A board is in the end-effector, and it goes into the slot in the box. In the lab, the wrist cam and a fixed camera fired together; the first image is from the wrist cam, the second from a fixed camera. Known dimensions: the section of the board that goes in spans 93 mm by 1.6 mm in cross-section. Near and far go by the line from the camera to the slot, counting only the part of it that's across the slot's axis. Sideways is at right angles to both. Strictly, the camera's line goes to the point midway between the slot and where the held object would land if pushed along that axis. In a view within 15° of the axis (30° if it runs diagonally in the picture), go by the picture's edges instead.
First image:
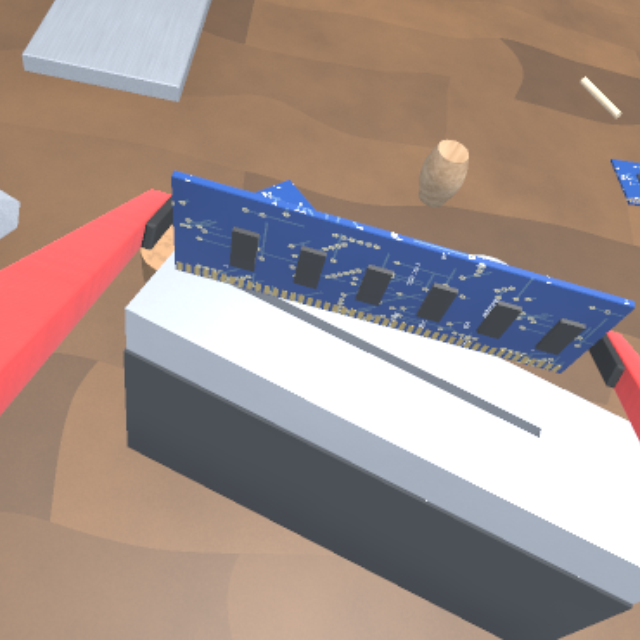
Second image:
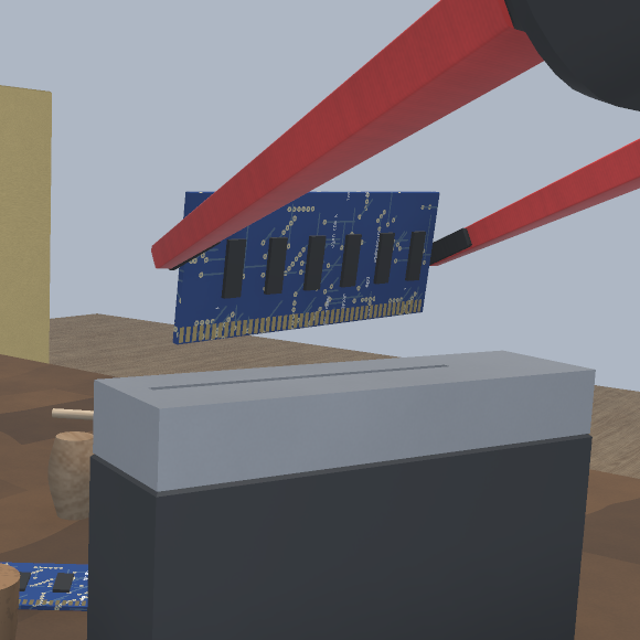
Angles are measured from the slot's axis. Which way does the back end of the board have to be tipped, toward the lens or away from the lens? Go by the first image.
Away from the lens
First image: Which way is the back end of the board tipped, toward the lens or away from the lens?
Toward the lens
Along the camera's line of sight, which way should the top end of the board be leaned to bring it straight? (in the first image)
Away from the camera
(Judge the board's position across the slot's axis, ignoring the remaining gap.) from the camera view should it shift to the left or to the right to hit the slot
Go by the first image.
to the right
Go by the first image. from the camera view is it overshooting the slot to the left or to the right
to the left
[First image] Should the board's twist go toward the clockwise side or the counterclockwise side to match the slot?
clockwise
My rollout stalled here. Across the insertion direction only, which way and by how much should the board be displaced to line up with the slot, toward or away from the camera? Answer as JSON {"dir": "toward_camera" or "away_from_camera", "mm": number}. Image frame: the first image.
{"dir": "away_from_camera", "mm": 1.5}
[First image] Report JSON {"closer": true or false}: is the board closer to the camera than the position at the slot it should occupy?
{"closer": true}
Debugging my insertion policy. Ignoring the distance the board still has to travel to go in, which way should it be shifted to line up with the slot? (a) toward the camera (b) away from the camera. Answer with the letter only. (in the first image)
b
